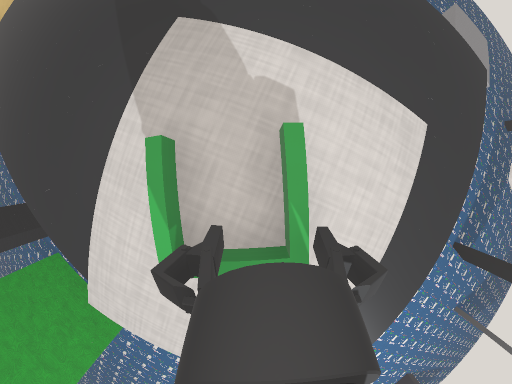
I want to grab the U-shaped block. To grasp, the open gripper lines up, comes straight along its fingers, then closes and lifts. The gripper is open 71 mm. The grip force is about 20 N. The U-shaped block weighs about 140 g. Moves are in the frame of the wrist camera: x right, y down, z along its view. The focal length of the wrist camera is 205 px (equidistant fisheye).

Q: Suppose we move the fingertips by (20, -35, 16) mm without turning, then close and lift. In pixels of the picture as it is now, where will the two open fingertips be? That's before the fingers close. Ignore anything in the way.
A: (250, 191) and (332, 193)

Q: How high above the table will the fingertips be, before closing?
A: 10 mm

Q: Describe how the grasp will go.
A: It's held firmly, and lifts cleanly.

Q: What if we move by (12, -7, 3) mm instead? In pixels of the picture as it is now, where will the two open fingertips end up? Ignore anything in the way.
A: (239, 226) and (327, 227)

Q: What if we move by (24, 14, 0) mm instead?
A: (254, 254) and (341, 252)

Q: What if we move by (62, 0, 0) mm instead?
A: (303, 236) and (380, 232)
